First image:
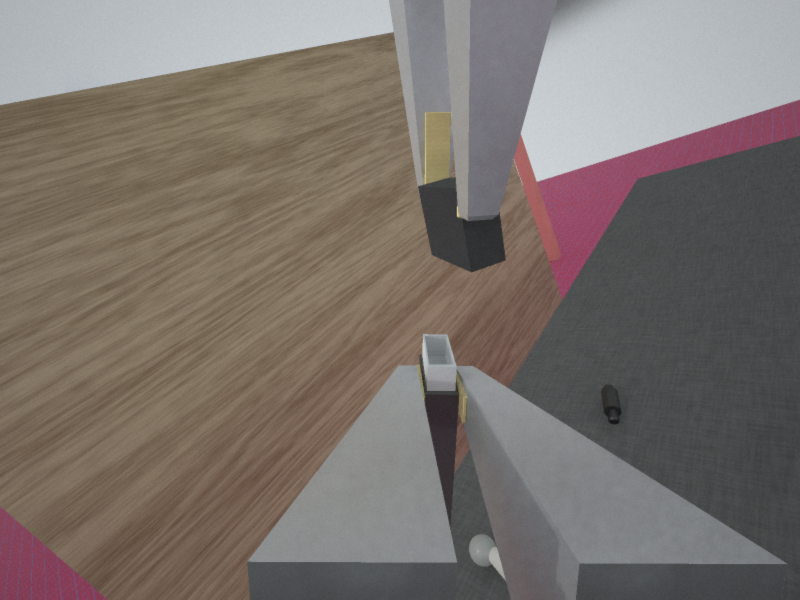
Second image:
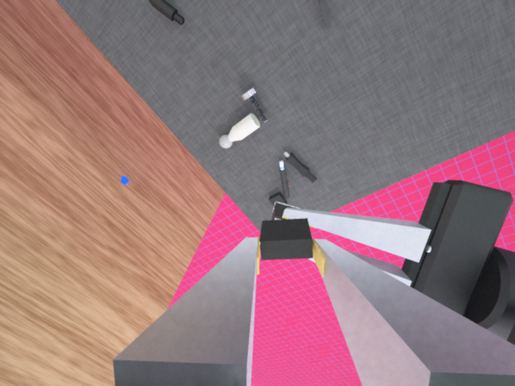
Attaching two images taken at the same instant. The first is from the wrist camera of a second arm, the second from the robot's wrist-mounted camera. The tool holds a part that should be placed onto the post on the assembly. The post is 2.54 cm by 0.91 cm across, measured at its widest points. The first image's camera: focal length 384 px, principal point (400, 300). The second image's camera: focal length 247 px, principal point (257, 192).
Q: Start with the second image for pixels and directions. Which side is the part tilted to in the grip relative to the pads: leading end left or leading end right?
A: Right
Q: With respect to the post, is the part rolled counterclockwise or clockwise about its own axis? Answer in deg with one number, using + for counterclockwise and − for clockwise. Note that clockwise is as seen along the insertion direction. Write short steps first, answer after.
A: Across its leading end, its midline runs from (263, 228) to (307, 226)
Matched to the post, that would run from (263, 222) to (306, 233)
So it's rolled about 20° counterclockwise
Answer: 20
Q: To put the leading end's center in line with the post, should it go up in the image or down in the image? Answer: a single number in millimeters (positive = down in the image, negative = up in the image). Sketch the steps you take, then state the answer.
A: Leading end at (285, 227), post at (289, 230)
Gap along the axis ≈ 30.8 mm
Pushed straight on, it lands at (284, 217)
Its miss has a component of 12.7 px up in the image
Scale that way ≈ 1.27 px/mm
Offset = 12.7 / 1.27 = 10.0 mm
Answer: 10.0
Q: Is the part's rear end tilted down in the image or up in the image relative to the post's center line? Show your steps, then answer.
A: Leading end at (285, 227)
20 mm back along its center line: (285, 244)
If it were straight, that would be at (286, 236)
The difference has a component of 8.2 px down in the image
At about 1.71 px/mm, that's 8.2 / 1.71 = 4.8 mm
Its rear end leans asin(4.8 / 20) = 14° that way, so its leading end points up in the image
Answer: Down
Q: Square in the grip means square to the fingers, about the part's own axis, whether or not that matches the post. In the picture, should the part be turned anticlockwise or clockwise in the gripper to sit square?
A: clockwise
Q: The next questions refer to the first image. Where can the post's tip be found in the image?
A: (438, 349)
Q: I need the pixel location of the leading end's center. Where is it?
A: (465, 258)
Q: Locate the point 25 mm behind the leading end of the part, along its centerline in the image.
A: (452, 182)
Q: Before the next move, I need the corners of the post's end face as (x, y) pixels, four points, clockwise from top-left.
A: (423, 334), (447, 334), (456, 367), (427, 366)
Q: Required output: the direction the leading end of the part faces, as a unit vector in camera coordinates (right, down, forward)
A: [0.22, 0.90, 0.37]
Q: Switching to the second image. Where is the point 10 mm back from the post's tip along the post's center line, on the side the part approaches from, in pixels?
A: (289, 233)
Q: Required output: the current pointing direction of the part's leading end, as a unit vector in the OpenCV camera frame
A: [0.09, -0.35, 0.93]
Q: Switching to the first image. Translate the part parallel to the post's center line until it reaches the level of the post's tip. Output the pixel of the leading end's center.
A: (460, 341)
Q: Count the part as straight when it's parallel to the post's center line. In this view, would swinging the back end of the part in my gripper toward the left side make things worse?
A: Yes
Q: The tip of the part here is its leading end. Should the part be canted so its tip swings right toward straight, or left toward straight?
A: Left
